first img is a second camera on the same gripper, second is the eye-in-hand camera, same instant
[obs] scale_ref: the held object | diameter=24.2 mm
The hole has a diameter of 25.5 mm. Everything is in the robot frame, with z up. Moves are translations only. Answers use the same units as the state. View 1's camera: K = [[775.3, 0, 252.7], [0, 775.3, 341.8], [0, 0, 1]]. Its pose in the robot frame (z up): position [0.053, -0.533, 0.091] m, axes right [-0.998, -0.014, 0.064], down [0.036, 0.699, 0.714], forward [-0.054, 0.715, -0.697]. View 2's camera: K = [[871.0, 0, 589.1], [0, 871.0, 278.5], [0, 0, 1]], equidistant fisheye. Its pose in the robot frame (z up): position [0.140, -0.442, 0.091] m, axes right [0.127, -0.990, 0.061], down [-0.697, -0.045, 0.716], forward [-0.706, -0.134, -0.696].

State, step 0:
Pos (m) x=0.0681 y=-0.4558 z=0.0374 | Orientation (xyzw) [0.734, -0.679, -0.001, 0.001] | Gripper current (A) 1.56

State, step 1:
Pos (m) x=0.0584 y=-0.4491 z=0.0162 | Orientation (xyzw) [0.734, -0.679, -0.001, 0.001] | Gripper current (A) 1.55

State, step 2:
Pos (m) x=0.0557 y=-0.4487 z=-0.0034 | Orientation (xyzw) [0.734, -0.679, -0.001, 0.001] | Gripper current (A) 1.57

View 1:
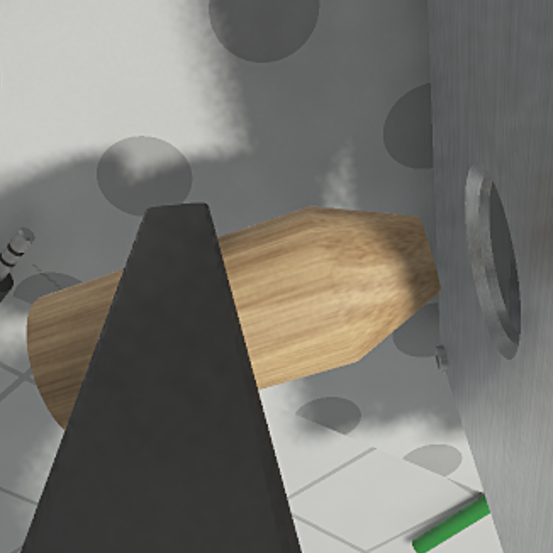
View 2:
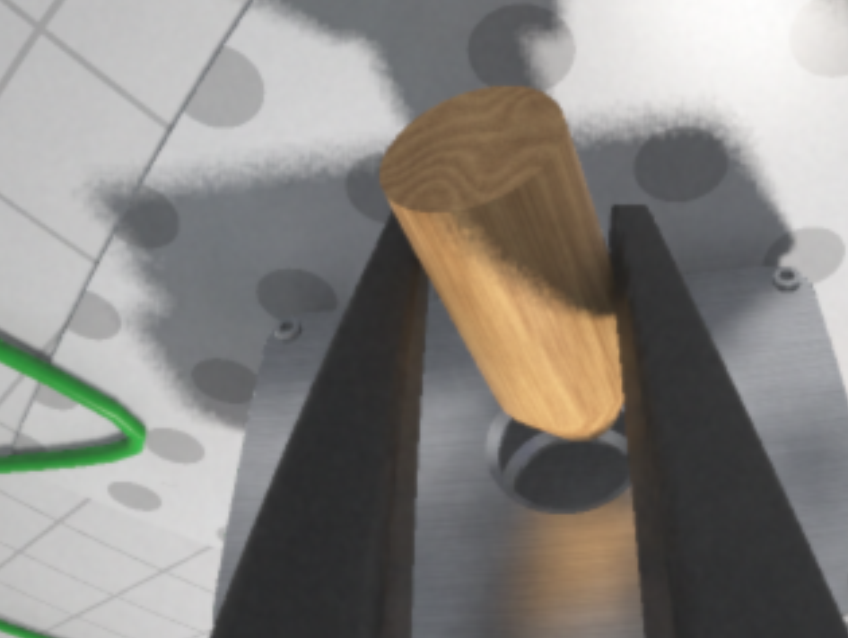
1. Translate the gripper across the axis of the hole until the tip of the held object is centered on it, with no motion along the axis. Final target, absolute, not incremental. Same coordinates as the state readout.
x=0.0548 y=-0.4446 z=-0.0037
